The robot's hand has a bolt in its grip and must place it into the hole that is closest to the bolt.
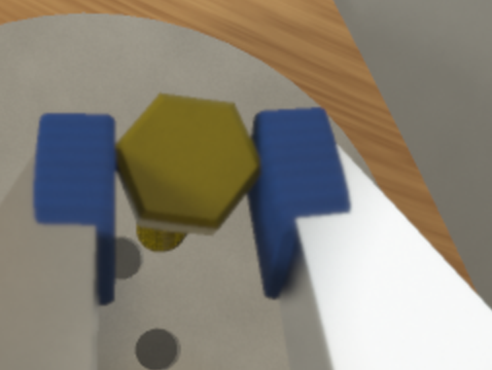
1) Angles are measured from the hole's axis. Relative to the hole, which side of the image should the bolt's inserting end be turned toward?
Left

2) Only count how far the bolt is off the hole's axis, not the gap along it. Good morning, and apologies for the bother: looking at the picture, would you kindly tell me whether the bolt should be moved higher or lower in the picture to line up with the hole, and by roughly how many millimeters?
Lower, by 3.5 mm

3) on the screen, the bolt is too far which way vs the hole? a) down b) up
b

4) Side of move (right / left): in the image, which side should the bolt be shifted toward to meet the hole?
Left

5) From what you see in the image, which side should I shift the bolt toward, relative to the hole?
The left

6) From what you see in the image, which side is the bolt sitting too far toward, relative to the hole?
The right
